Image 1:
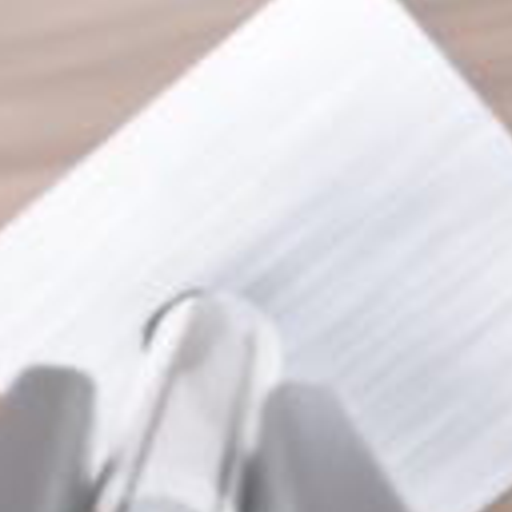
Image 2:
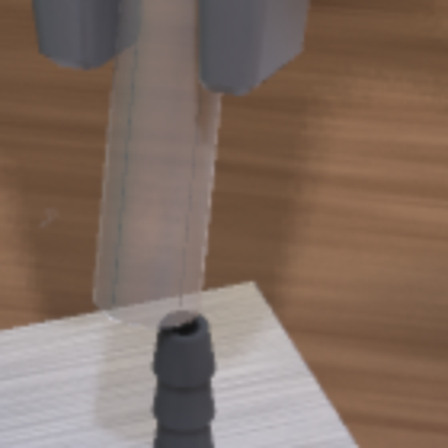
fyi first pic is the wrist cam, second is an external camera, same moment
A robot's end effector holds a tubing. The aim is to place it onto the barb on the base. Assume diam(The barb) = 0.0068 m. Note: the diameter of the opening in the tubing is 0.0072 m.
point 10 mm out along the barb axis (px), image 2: [184, 249]
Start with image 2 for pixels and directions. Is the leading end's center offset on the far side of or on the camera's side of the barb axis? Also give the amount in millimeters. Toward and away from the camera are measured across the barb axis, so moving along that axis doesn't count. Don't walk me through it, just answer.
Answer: far side, 1.8 mm
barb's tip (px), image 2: [184, 325]
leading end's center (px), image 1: [217, 351]
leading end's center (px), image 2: [146, 304]
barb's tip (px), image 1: [170, 346]
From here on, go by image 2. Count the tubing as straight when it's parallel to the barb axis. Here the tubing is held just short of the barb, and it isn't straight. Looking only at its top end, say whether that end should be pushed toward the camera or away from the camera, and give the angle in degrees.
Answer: Toward the camera, 11°
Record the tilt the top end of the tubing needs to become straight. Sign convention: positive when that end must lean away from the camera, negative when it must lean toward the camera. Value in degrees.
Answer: -11°
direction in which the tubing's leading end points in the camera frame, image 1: [0.11, -0.24, 0.96]
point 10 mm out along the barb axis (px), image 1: [157, 358]
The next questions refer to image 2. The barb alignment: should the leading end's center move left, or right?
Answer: right
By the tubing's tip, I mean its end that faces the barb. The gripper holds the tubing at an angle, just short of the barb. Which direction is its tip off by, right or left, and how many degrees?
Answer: Left, 5 degrees
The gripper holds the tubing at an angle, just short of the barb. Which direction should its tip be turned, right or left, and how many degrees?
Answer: Right, 5 degrees
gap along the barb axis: 1.3 mm
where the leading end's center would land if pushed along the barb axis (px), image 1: [218, 350]
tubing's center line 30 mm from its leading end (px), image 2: [171, 42]
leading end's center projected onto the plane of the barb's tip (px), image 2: [146, 314]
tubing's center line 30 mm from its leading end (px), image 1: [177, 484]
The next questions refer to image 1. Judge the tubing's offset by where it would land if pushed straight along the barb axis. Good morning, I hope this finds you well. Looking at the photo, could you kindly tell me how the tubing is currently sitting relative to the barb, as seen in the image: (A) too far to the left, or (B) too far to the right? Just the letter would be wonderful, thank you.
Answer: B
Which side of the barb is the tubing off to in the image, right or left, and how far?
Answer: Right, 4.4 mm
